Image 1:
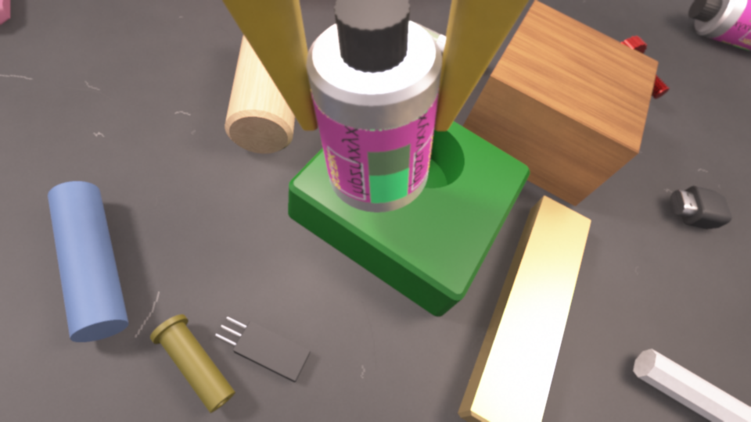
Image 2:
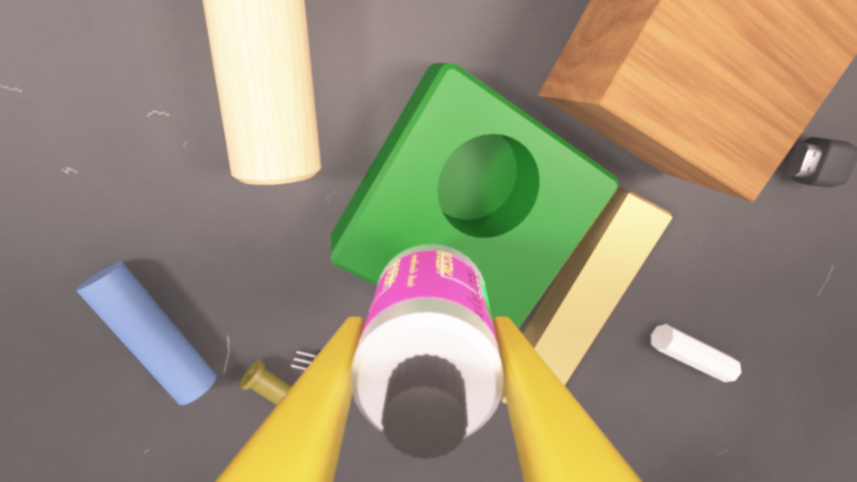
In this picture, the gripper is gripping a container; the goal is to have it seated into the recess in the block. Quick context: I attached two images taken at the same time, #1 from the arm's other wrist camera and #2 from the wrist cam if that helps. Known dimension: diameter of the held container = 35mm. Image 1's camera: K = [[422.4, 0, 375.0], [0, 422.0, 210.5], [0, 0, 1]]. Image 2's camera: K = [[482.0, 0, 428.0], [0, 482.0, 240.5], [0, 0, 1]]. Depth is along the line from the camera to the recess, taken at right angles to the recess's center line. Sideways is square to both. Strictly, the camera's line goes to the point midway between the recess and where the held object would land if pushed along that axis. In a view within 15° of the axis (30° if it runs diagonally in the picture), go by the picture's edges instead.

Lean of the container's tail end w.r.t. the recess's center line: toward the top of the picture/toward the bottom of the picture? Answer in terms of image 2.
Up

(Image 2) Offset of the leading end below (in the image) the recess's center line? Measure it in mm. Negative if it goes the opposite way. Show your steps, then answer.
Leading end at (431, 293), recess at (489, 187)
Gap along the axis ≈ 20.4 mm
Pushed straight in, it lands at (420, 268)
Its miss has a component of 76.7 px toward the bottom of the picture
Scale that way ≈ 2.64 px/mm
Offset = 76.7 / 2.64 = 29.1 mm
=> 29.1

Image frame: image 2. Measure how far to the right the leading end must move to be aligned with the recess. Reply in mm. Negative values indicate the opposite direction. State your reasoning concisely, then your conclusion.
Leading end at (431, 293), recess at (489, 187)
Gap along the axis ≈ 20.4 mm
Pushed straight in, it lands at (420, 268)
Its miss has a component of 67.7 px to the left
Scale that way ≈ 2.71 px/mm
Offset = 67.7 / 2.71 = 25.0 mm
=> 25.0

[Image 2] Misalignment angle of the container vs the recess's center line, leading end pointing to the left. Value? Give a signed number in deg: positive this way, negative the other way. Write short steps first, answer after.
Leading end at (431, 293)
50 mm back along its center line: (426, 383)
If it were straight, that would be at (474, 387)
The difference has a component of 47.2 px to the left
At about 4.28 px/mm, that's 47.2 / 4.28 = 11.0 mm
Its tail end leans asin(11.0 / 50) = 13° that way, so its leading end points to the right
=> -13
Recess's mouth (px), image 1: (424, 152)
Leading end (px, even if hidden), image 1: (378, 174)
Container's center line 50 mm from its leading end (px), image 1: (373, 56)
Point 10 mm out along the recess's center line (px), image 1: (431, 138)
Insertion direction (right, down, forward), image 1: [-0.19, 0.49, 0.85]
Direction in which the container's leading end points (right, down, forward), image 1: [0.03, 0.53, 0.85]
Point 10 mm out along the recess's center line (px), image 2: (498, 194)
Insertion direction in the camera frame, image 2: [-0.19, -0.34, 0.92]
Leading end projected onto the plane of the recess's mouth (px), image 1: (368, 202)
